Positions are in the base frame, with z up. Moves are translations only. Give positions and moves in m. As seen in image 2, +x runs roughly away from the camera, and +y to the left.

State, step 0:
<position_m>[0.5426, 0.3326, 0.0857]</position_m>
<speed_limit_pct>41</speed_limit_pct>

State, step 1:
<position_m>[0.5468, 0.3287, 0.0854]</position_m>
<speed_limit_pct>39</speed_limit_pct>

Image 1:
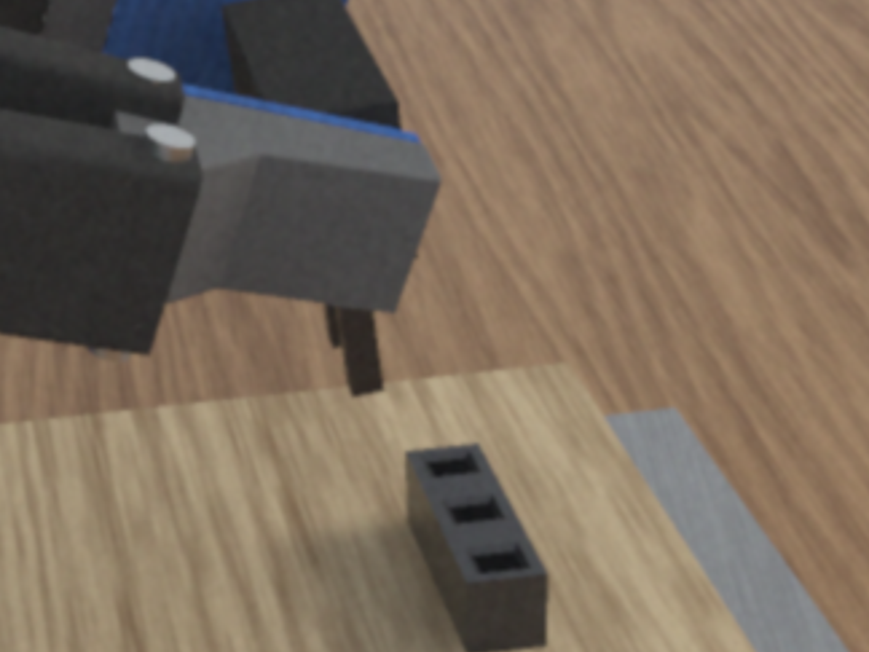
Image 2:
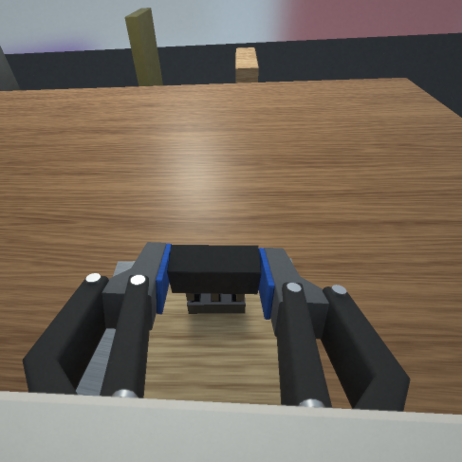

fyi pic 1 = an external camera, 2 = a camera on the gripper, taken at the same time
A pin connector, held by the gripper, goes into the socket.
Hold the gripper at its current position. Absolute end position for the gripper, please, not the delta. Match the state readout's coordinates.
[0.5468, 0.3287, 0.0854]
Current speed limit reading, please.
39%
